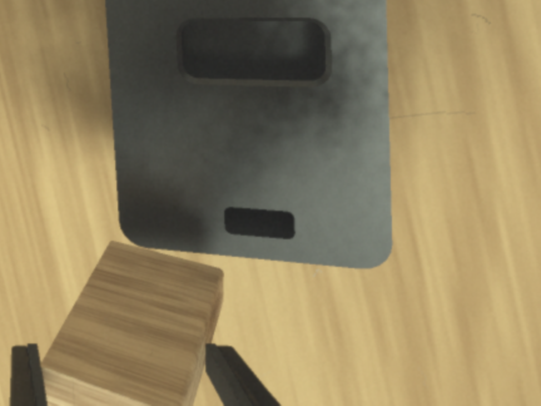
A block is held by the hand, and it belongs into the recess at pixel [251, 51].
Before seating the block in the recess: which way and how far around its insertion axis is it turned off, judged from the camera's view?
clockwise 4°

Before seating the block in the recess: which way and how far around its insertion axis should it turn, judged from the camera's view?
counterclockwise 4°

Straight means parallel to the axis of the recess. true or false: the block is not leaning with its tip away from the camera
true

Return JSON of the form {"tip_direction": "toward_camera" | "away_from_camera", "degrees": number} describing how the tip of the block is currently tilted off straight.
{"tip_direction": "toward_camera", "degrees": 4}

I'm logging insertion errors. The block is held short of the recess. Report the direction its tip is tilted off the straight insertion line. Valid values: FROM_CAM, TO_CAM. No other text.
TO_CAM

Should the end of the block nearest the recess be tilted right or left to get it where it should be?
left

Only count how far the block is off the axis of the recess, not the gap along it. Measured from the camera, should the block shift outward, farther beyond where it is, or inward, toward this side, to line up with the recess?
Inward

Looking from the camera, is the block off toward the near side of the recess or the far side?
Far side

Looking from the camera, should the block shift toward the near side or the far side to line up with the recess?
Near side

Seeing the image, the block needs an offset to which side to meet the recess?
The right

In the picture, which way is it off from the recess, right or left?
left

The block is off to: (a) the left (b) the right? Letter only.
a
